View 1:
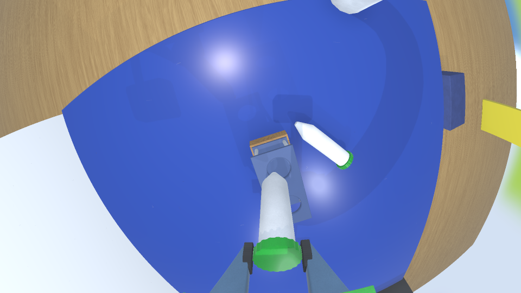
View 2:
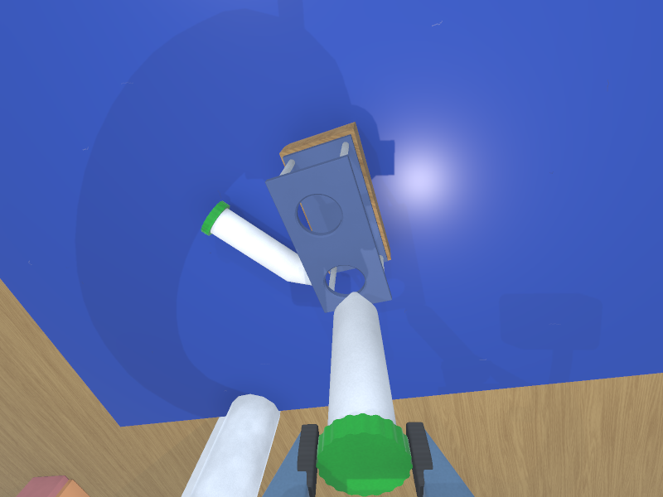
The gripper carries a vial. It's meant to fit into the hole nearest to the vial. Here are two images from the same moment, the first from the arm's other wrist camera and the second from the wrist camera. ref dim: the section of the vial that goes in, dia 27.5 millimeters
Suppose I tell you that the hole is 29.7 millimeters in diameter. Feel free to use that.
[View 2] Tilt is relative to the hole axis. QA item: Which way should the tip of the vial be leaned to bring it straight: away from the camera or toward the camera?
The tip should be leaned 10° toward the camera.
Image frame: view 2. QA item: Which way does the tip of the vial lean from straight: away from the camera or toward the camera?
The tip leans 10° away from the camera.
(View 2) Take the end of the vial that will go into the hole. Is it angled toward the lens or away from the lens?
Away from the lens
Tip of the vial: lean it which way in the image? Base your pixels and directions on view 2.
Right
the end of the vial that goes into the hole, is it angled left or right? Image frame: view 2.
left
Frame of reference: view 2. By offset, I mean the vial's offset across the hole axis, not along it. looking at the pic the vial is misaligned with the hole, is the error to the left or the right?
to the right
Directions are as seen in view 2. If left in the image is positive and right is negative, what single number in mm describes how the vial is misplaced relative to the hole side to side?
-7 mm
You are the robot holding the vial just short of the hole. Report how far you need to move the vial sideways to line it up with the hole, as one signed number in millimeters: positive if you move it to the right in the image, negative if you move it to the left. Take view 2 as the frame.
-7 mm
